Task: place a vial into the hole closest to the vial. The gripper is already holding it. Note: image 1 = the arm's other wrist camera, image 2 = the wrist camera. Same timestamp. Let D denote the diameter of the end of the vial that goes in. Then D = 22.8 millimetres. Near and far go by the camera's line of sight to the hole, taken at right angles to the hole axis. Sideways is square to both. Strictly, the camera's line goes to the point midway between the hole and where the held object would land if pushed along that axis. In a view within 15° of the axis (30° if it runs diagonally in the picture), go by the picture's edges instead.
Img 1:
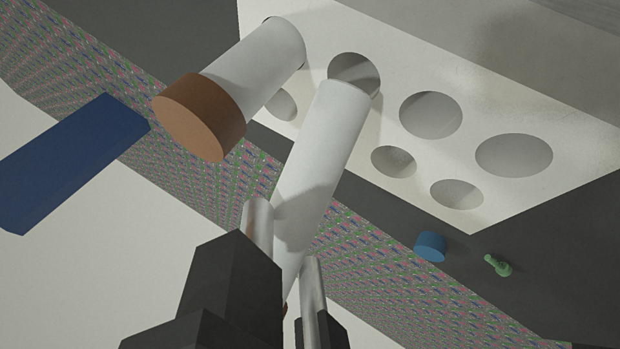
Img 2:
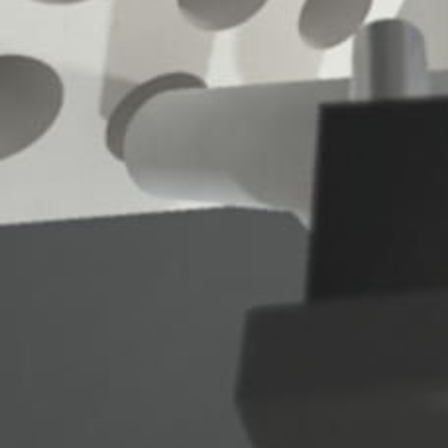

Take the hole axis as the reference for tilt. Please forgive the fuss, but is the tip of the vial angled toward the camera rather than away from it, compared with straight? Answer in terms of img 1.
Yes
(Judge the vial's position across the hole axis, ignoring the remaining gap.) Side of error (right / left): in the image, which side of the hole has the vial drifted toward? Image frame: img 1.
Right
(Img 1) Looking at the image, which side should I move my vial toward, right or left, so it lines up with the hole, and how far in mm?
Left, 1 mm
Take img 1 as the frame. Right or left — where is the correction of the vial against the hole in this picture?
Left
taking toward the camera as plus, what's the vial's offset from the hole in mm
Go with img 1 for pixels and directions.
+1 mm
